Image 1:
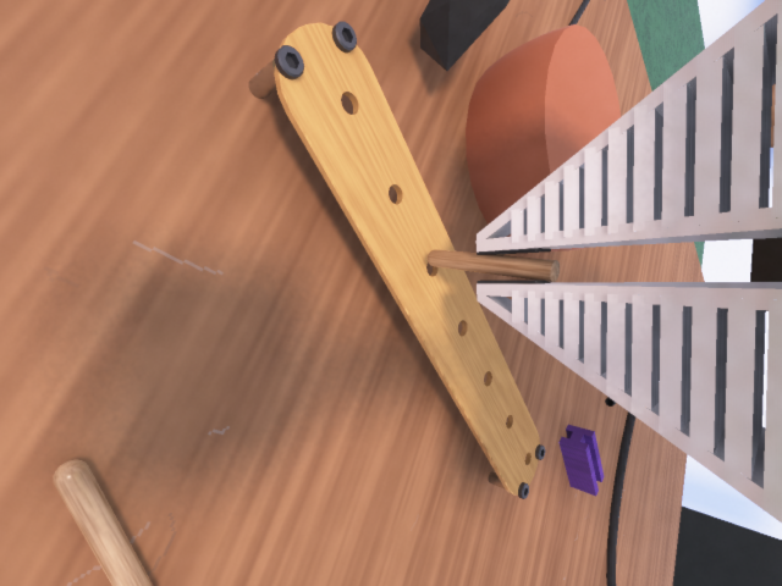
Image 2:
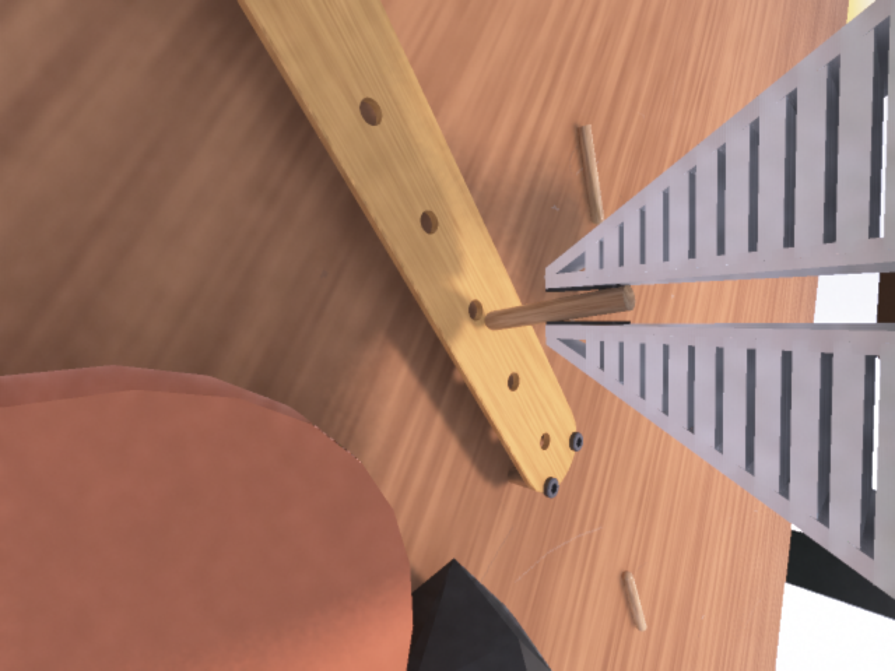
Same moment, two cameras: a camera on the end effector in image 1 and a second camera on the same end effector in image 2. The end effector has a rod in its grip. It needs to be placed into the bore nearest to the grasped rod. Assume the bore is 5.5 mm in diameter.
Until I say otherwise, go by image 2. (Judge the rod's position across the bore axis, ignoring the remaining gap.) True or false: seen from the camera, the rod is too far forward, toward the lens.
False
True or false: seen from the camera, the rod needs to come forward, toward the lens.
True
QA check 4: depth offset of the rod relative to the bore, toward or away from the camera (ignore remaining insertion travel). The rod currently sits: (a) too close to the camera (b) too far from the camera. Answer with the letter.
b
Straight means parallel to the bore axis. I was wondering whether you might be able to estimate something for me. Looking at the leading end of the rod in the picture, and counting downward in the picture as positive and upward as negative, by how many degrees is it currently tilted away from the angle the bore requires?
+7°
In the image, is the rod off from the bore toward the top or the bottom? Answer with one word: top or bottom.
bottom
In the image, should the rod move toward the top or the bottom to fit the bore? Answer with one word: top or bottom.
top
